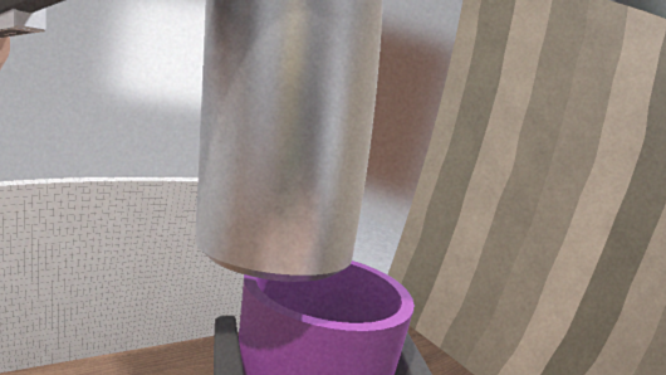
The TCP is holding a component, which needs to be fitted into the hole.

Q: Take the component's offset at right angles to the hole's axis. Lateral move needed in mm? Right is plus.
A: 12.2 mm
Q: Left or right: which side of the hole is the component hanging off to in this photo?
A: left
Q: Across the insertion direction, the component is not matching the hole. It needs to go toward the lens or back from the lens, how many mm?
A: Back from the lens, 8.3 mm.
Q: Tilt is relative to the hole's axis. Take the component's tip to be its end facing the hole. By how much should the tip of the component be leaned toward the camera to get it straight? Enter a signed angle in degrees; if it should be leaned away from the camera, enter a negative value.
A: -2°
